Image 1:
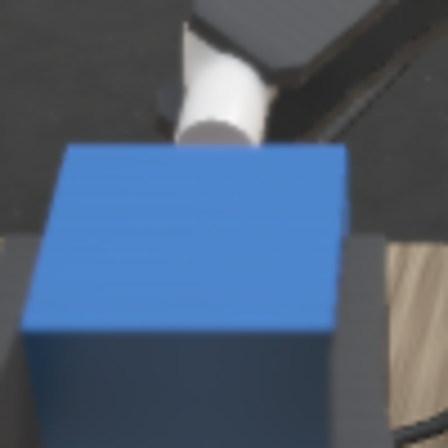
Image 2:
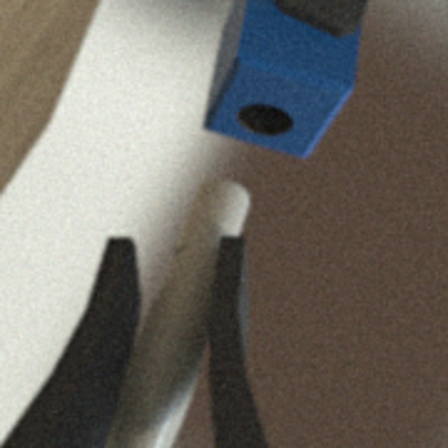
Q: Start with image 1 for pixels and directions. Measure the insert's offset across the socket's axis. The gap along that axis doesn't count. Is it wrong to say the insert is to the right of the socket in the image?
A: No
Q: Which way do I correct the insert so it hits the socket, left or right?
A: left
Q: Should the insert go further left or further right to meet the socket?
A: left
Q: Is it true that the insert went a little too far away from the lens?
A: Yes
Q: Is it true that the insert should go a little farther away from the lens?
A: No
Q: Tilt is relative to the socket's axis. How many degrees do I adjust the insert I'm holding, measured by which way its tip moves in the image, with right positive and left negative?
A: 2°
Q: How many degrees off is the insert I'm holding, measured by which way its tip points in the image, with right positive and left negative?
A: -2°
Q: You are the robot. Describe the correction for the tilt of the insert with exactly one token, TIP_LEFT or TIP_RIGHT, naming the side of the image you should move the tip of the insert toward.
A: TIP_RIGHT
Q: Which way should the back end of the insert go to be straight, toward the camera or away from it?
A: Toward the camera, by 7°.
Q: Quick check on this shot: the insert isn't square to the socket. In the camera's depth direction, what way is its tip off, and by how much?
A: Toward the camera, 7°
